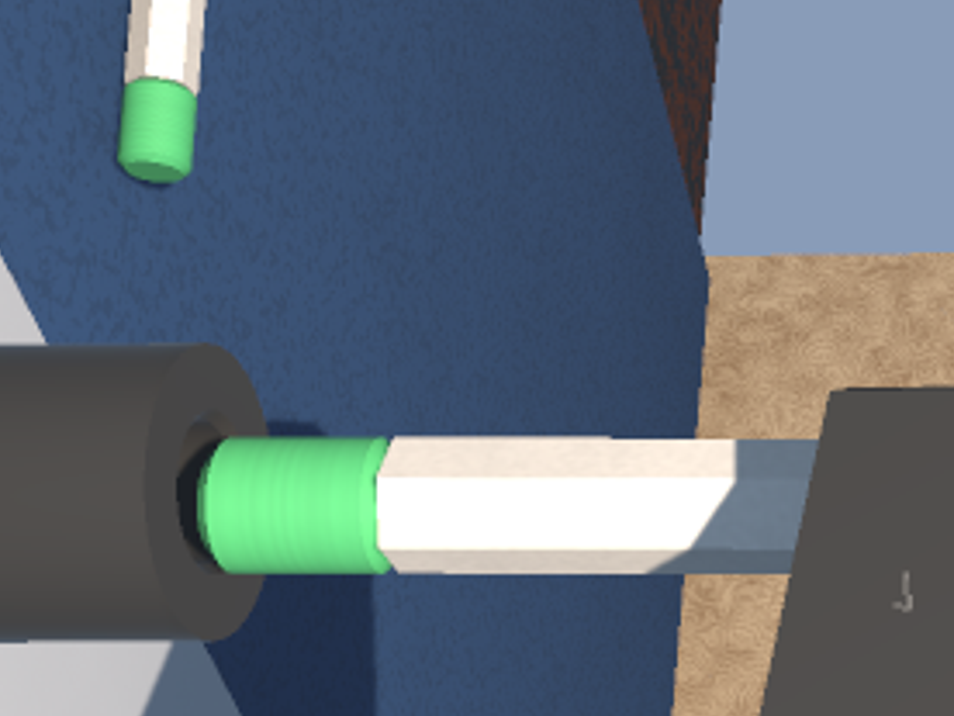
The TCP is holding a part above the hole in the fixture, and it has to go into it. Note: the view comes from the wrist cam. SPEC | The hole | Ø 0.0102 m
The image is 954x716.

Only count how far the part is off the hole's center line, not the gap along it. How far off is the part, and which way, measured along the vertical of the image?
0.9 mm toward the bottom
